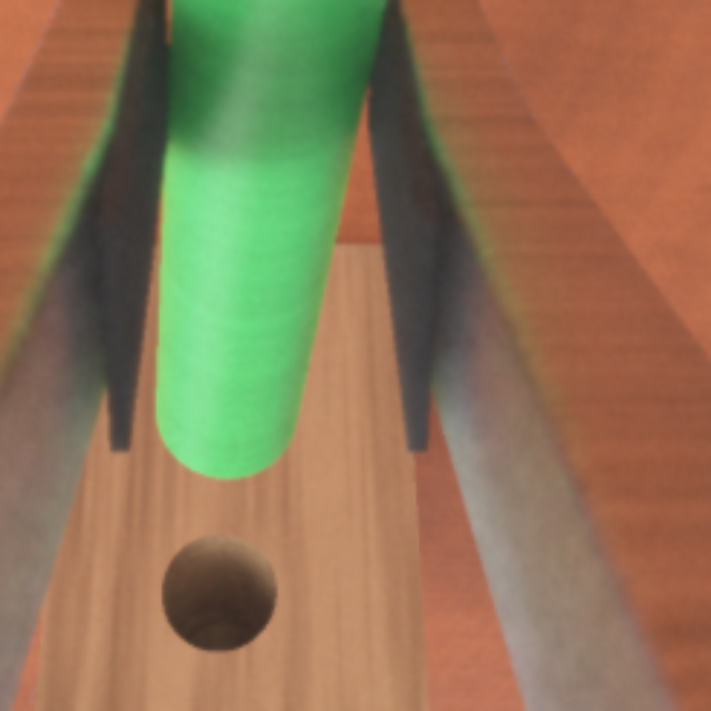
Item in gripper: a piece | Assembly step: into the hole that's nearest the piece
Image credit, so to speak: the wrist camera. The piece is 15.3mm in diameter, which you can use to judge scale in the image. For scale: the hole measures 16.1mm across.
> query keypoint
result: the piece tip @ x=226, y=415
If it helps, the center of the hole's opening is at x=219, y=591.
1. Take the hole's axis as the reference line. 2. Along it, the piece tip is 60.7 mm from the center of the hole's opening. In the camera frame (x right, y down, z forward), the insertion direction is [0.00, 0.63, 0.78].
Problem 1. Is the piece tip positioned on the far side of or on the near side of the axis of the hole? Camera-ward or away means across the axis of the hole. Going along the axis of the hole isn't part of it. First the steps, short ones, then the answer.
Leading end at x=226, y=415, hole at x=219, y=591
Gap along the axis ≈ 60.7 mm
Pushed straight in, it lands at x=235, y=594
Its miss has a component of 4.5 px to the near side
Scale that way ≈ 7.36 px/mm
Offset = 4.5 / 7.36 = 0.6 mm
Final answer: Near side
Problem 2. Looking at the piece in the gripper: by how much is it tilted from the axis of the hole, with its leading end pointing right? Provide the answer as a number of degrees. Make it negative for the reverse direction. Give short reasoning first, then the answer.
Leading end at x=226, y=415
50 mm back along its center line: x=256, y=167
If it were straight, that would be at x=213, y=168
The difference has a component of 43.2 px right
At about 12.07 px/mm, that's 43.2 / 12.07 = 3.6 mm
Its back end leans asin(3.6 / 50) = 4° that way, so its leading end points left
Final answer: -4
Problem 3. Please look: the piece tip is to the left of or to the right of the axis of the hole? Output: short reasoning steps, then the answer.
Leading end at x=226, y=415, hole at x=219, y=591
Gap along the axis ≈ 60.7 mm
Pushed straight in, it lands at x=235, y=594
Its miss has a component of 16.3 px right
Scale that way ≈ 7.2 px/mm
Offset = 16.3 / 7.2 = 2.3 mm
Final answer: Right
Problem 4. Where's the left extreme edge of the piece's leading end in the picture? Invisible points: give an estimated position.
x=171, y=418
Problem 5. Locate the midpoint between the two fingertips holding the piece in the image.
x=268, y=38
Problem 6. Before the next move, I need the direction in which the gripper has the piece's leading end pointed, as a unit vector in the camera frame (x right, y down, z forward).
[-0.07, 0.63, 0.78]
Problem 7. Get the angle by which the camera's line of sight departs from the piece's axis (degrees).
24°
